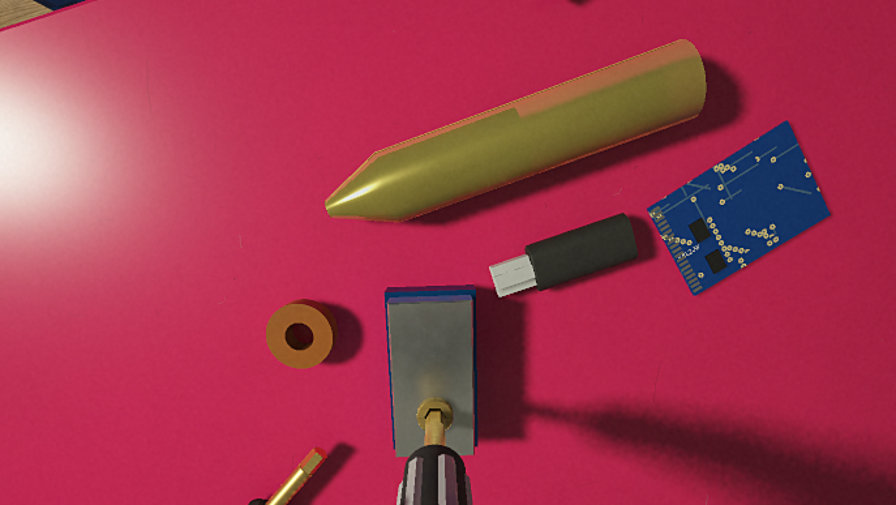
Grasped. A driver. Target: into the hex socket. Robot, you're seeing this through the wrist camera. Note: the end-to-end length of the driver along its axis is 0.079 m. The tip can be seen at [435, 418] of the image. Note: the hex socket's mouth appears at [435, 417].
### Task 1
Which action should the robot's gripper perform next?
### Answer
It's lined up and straight, so guide it straight in.
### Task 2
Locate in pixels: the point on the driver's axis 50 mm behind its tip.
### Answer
[434, 493]
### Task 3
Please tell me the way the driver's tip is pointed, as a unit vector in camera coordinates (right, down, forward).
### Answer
[0.01, -0.25, 0.97]
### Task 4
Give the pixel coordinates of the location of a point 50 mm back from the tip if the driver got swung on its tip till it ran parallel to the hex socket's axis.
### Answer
[434, 493]
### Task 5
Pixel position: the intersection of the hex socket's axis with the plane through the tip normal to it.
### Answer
[435, 418]
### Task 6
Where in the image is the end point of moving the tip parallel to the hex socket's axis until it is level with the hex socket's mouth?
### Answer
[435, 417]
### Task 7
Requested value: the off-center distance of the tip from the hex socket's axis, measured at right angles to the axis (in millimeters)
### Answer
0.2 mm
